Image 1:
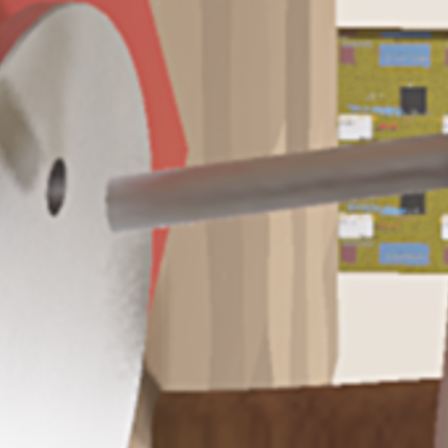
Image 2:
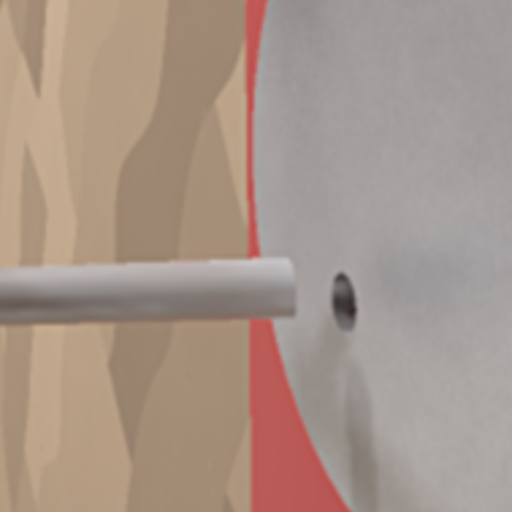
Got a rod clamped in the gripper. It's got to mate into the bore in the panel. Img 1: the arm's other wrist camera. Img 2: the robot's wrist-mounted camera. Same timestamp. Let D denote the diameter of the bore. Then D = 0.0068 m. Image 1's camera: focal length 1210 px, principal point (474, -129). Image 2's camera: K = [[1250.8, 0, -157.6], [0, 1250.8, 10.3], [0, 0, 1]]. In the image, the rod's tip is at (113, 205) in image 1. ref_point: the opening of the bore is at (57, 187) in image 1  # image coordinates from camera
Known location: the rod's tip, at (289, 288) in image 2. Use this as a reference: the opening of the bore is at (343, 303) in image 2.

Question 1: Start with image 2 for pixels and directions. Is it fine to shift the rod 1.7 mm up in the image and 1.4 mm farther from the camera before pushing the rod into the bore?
No. That move goes the wrong way. Tilt the rod's back end 9° closer to the camera, pivoting on its tip. Shift the rod 1.7 mm down in the image and 1.4 mm farther from the camera. Then slide it straight in.

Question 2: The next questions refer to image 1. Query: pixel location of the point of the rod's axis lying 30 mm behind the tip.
(365, 171)

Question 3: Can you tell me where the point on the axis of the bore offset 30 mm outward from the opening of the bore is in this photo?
(310, 192)

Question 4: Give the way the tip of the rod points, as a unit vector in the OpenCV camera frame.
[-0.99, 0.12, -0.06]

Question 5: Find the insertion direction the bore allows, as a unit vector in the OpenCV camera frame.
[-1.00, -0.01, 0.02]

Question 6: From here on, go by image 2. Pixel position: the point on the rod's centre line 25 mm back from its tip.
(64, 295)

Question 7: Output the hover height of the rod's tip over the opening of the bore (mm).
6.5 mm

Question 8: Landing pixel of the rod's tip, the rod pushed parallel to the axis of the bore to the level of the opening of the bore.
(347, 287)

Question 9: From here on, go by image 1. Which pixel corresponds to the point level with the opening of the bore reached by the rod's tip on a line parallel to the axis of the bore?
(58, 204)

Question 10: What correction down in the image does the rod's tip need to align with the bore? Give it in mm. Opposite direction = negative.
-1.9

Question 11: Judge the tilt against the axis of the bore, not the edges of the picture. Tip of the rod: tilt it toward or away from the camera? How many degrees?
Away, 2°

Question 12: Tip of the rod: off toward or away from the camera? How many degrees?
Toward, 2°
